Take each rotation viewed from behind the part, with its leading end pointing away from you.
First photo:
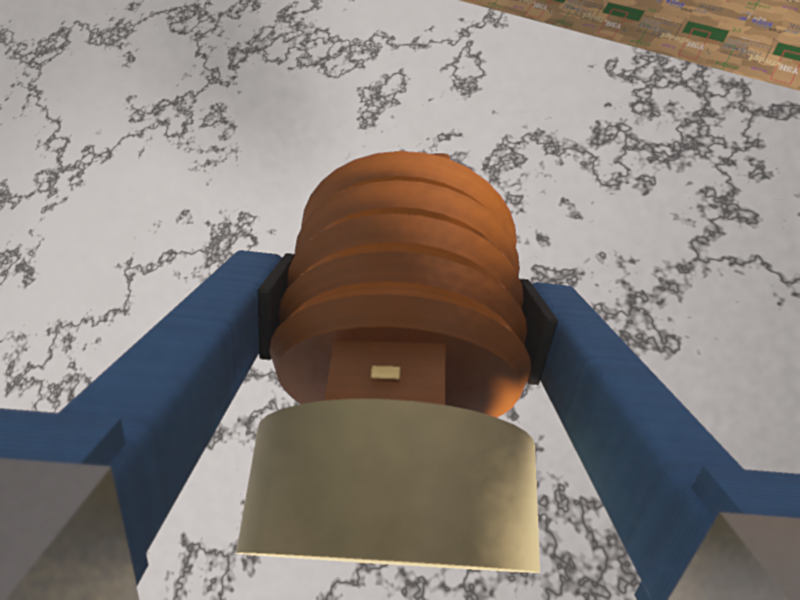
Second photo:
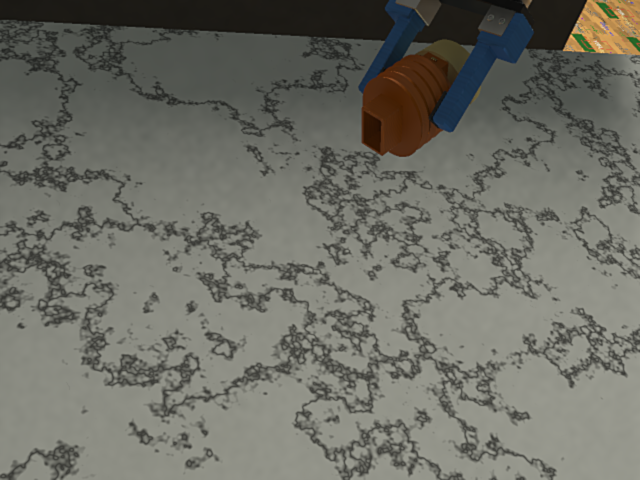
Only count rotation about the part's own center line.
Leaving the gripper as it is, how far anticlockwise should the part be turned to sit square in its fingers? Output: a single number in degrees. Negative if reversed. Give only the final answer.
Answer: -9.3
